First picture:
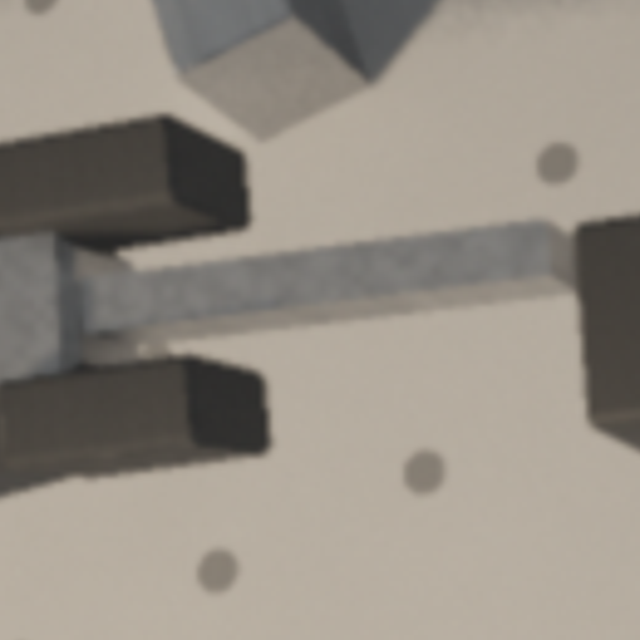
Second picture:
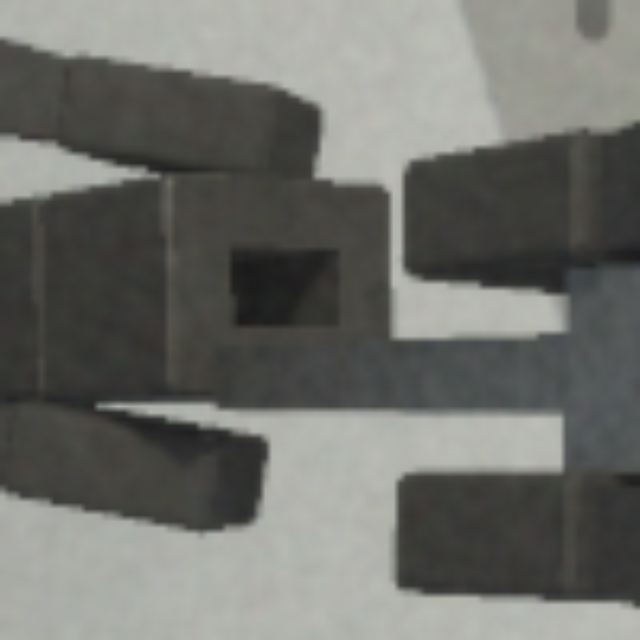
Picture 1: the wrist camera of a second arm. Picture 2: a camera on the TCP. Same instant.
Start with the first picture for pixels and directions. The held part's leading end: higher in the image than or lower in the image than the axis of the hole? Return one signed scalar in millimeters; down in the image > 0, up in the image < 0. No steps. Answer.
-6.5

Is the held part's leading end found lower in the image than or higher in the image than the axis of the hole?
Higher

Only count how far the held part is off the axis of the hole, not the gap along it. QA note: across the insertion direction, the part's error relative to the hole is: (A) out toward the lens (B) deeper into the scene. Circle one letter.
A

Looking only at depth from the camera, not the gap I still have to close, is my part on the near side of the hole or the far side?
It's on the near side.
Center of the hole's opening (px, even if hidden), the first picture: (612, 347)
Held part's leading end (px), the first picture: (564, 256)
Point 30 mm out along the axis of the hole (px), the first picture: (206, 400)
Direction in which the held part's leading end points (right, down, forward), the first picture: [0.98, -0.10, -0.19]
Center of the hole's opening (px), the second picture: (286, 287)
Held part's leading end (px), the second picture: (263, 380)
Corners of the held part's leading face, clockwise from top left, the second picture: (215, 346), (312, 352), (310, 414), (213, 410)
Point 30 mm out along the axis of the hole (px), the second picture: (601, 256)
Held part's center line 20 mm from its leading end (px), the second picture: (464, 377)
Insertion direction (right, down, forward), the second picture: [-0.63, -0.02, 0.78]
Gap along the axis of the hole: 2.0 mm
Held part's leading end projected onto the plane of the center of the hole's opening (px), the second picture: (245, 381)
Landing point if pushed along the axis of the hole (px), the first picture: (593, 252)

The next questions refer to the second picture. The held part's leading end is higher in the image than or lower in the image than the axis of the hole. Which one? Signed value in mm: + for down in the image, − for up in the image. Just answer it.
5.7

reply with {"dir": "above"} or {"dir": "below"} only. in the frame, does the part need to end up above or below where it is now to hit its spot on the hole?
{"dir": "above"}
